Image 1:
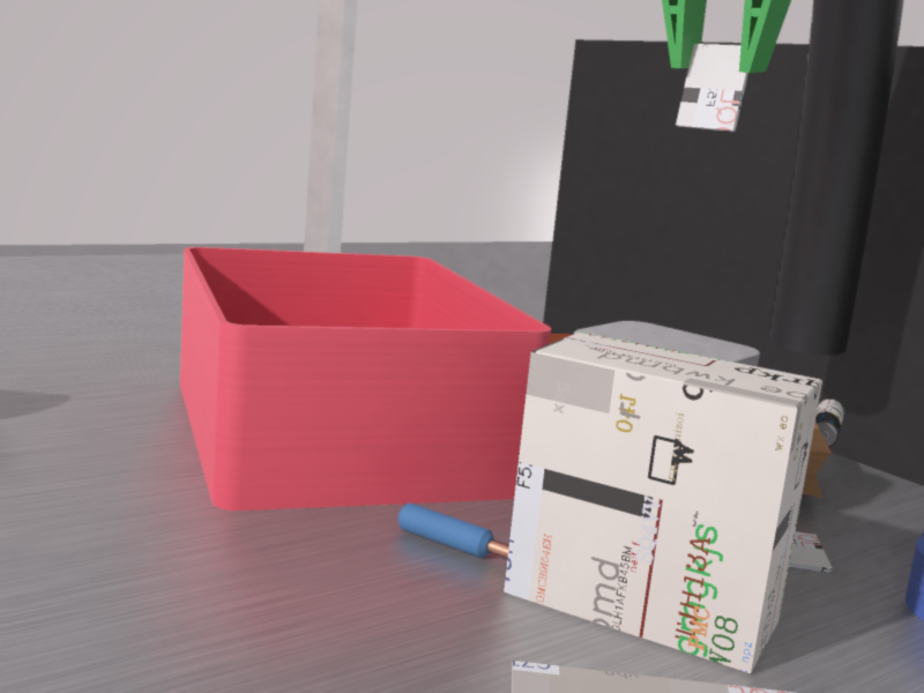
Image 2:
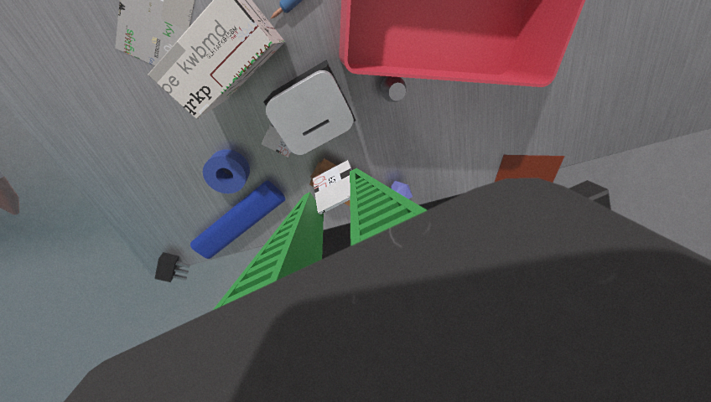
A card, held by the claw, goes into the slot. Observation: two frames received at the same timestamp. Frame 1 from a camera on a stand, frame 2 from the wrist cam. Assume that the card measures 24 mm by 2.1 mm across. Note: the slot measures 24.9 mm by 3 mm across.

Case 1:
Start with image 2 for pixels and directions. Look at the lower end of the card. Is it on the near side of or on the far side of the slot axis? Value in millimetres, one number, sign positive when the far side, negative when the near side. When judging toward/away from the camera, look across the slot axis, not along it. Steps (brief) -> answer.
Image 2: leading end at (330, 170), slot at (315, 127)
Image 1: leading end at (705, 128), slot at (680, 339)
Let g be the gap along the axis, d the offset away from image 2's camera, and s the offset to the right in image 2
s ≈ 9.9 mm
In image 2 it looks 24.1 mm out along the axis: 0.26 g + 0.96 d - 0.07 s = 24.1
In image 1 it looks 81.6 mm out along the axis: 0.98 g + 0.11 d + 0.16 s = 81.6
Solving: g = 81.2 mm, d = 3.8 mm
Answer: +3.8

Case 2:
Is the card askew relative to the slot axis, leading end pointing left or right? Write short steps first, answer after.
Leading end at (330, 170)
30 mm back along its center line: (338, 201)
If it were straight, that would be at (332, 193)
The difference has a component of 5.7 px right
At about 1.93 px/mm, that's 5.7 / 1.93 = 3.0 mm
Its tail end leans asin(3.0 / 30) = 6° that way, so its leading end points left
Answer: Left

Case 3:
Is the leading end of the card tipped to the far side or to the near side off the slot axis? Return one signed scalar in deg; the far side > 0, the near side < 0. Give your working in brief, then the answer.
Leading end at (330, 170)
30 mm back along its center line: (338, 201)
If it were straight, that would be at (332, 193)
The difference has a component of 8.1 px to the far side
At about 1.69 px/mm, that's 8.1 / 1.69 = 4.8 mm
Its tail end leans asin(4.8 / 30) = 9° that way, so its leading end points to the near side
Answer: -9

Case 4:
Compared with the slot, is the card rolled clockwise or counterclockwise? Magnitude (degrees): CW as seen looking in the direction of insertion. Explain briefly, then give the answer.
Across its leading end, its midline runs from (313, 179) to (348, 161)
Matched to the slot, that would run from (313, 179) to (348, 161)
So it's rolled about 0°
Answer: 0°

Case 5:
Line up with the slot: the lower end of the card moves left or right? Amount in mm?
Left, 9.9 mm
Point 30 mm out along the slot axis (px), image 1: (692, 263)
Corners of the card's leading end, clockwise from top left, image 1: (676, 125), (732, 130), (734, 131), (678, 126)
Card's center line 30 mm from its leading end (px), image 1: (722, 50)
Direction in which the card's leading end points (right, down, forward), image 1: [-0.21, 0.98, 0.08]
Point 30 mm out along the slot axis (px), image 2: (315, 138)
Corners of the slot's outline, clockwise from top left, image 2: (302, 133), (327, 118), (329, 122), (304, 136)
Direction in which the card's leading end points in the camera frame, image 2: [-0.19, -0.63, 0.75]
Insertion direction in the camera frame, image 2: [-0.10, -0.50, 0.86]
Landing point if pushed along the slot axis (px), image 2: (327, 132)
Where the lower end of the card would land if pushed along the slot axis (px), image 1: (675, 333)
